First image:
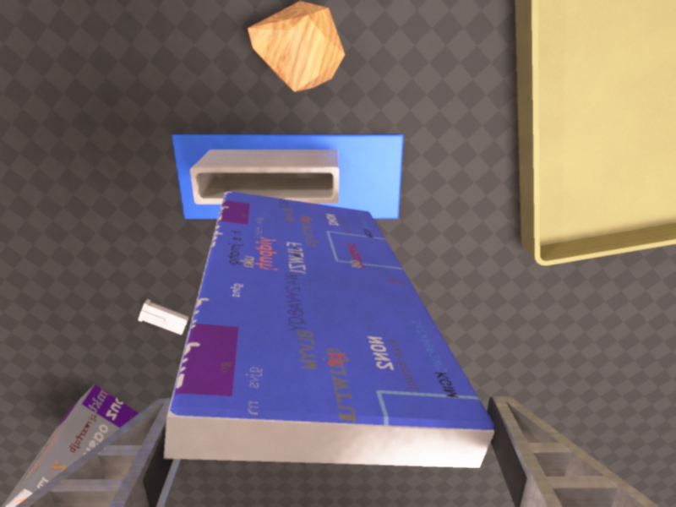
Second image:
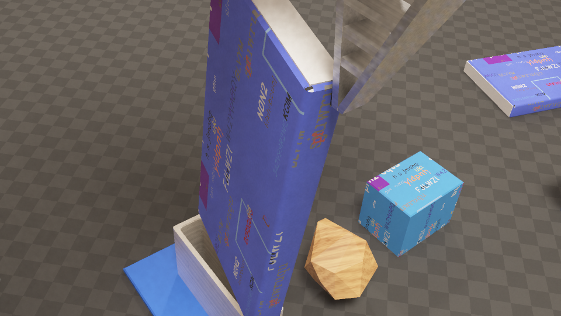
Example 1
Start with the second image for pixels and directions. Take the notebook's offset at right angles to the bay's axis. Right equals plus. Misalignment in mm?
4.2 mm

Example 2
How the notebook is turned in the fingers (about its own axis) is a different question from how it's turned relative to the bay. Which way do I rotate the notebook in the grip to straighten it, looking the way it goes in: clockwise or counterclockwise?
counterclockwise

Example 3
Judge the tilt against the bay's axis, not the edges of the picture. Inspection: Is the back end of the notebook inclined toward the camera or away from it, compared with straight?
The back end is inclined 6° toward the camera.

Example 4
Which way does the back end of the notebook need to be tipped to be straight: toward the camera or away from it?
The back end needs to be tipped away from the camera.

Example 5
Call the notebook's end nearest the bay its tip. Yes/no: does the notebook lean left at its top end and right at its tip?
no

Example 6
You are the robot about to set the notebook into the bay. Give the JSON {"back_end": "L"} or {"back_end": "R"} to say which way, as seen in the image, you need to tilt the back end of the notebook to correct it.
{"back_end": "L"}

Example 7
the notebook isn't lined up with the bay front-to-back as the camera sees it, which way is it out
forward, toward the camera

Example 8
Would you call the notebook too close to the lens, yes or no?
Yes

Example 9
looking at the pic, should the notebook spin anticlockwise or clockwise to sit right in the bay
anticlockwise
